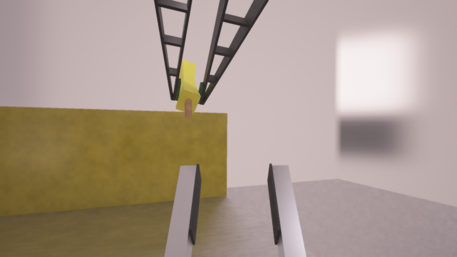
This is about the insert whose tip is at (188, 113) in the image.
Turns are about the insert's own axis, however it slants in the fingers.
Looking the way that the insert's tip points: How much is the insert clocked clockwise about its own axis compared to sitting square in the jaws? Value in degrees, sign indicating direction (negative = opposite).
-10
